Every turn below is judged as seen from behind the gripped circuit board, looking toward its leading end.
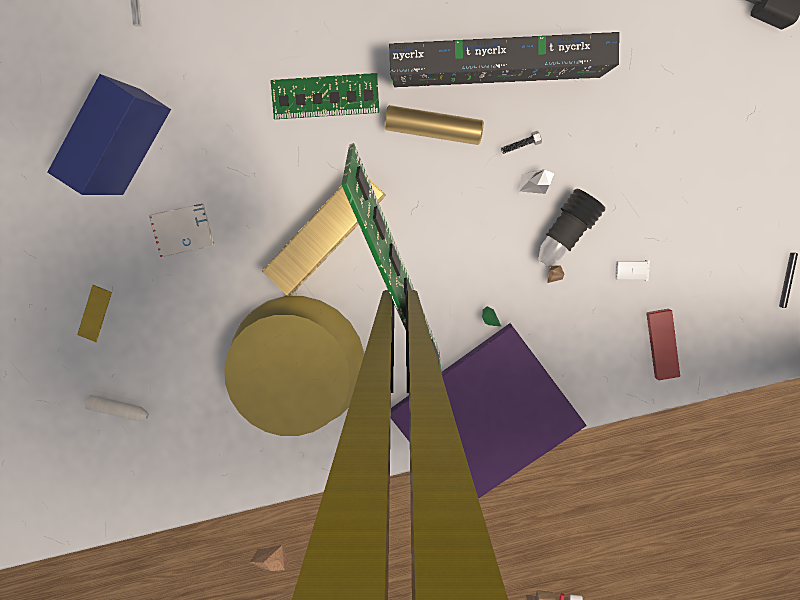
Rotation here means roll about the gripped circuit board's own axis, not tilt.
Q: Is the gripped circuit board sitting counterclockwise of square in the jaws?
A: Yes
